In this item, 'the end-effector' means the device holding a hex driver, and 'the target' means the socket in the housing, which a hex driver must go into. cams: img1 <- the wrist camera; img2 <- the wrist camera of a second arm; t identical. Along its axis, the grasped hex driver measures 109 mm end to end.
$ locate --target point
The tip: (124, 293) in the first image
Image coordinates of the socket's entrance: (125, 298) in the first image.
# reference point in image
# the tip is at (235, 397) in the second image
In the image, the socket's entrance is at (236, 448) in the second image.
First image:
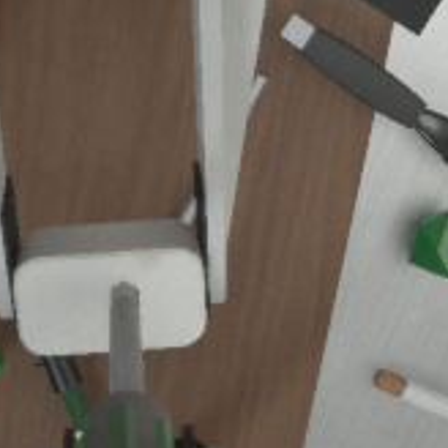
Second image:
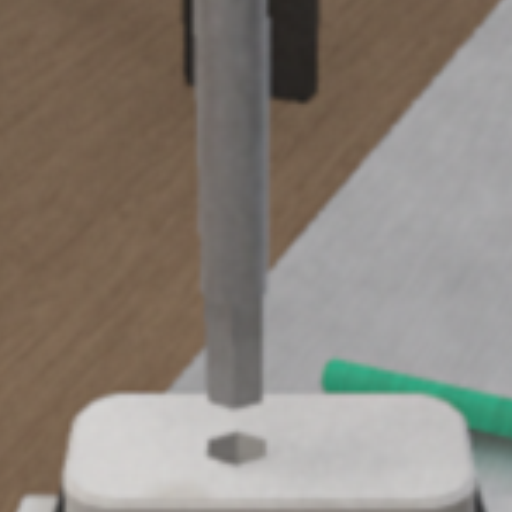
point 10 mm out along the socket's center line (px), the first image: (126, 315)
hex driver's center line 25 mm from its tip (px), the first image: (125, 340)
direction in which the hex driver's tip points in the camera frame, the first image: [-0.03, -0.46, 0.89]
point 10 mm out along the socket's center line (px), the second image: (235, 348)
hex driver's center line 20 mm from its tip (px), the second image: (232, 173)
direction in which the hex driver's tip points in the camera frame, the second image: [0.00, 0.82, 0.57]
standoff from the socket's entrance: 7 mm
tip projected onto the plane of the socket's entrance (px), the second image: (236, 466)
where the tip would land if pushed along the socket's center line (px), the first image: (123, 282)

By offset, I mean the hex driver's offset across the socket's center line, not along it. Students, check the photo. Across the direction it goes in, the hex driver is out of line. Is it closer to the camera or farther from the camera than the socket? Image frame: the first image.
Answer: Closer

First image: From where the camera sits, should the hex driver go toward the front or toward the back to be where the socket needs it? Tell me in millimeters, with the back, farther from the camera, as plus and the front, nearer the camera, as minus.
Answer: +3 mm

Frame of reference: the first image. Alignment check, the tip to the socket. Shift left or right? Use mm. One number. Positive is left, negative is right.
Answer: 0

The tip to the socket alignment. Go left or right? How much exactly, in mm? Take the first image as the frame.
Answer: 0 mm
